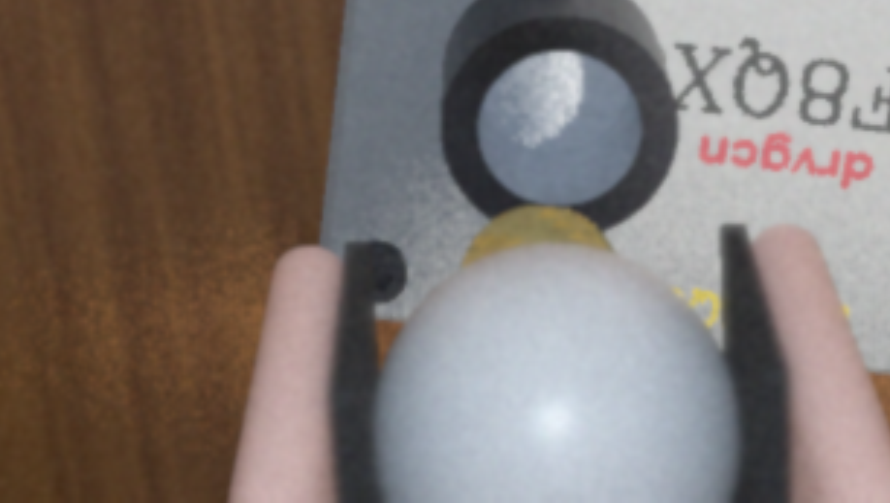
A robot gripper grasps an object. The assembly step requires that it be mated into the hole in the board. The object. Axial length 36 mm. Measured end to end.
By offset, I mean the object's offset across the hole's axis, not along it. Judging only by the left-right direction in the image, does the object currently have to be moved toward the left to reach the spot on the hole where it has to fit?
No
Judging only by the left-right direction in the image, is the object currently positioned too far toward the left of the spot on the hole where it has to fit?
Yes
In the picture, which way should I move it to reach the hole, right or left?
right
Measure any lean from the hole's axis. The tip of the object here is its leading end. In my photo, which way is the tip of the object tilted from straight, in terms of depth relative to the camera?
Away from the camera
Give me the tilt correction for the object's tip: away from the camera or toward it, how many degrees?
Toward the camera, 6°
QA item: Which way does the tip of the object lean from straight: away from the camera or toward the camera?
The tip leans 6° away from the camera.
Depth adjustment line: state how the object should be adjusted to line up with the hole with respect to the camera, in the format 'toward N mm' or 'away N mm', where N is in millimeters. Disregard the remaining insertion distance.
toward 1.5 mm
